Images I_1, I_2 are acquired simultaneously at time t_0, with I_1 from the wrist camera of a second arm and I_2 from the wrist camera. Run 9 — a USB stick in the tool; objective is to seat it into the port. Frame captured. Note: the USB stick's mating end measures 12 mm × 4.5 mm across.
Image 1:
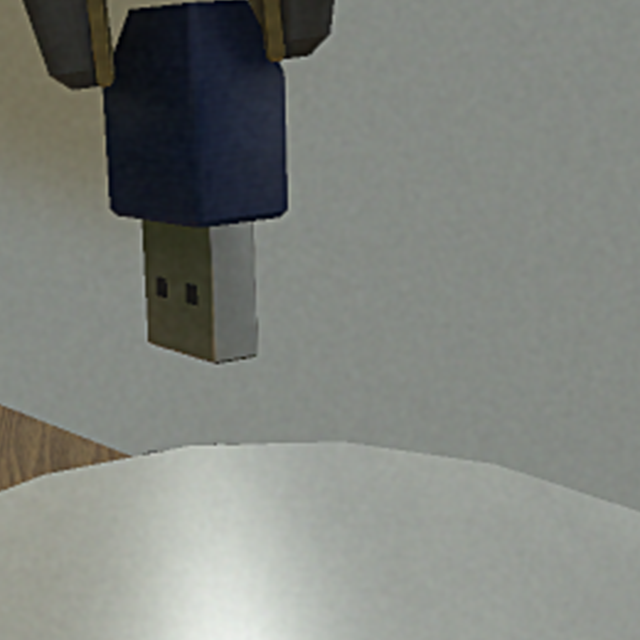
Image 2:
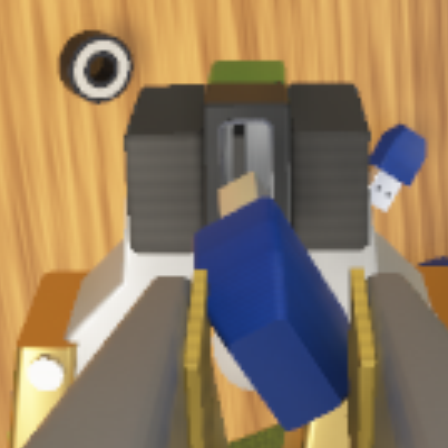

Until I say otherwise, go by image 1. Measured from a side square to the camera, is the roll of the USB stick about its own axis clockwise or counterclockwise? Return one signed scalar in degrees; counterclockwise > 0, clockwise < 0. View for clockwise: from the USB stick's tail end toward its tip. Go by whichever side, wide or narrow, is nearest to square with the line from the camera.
30
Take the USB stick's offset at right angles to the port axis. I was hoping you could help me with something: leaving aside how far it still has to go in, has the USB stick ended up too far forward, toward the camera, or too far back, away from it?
forward
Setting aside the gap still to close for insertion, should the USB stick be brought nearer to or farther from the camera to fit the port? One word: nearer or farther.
farther
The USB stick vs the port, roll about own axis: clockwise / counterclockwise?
counterclockwise
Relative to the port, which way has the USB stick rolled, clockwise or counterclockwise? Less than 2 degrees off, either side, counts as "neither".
counterclockwise
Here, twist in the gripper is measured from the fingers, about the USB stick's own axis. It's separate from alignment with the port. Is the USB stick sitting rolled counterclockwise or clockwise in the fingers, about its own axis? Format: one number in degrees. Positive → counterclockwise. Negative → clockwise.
29
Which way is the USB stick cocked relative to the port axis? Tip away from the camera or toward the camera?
away
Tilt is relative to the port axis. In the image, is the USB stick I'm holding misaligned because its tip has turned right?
No
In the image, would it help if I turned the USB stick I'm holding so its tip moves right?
Yes
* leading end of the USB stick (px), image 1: (201, 350)
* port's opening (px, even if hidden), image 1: (192, 456)
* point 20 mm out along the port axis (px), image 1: (168, 239)
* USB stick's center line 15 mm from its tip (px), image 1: (193, 180)
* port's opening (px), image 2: (246, 178)
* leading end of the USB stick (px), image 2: (263, 223)
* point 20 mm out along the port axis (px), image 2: (244, 230)
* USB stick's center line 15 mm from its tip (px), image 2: (273, 292)
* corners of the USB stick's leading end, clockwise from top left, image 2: (216, 189), (253, 169), (308, 255), (272, 274)
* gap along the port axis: 9.8 mm
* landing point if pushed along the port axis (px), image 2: (263, 198)
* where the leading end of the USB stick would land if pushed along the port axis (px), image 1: (212, 457)
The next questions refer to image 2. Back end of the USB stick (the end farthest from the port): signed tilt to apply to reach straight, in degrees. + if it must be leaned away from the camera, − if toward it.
-10°
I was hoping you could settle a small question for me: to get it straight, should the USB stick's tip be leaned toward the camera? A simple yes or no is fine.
No
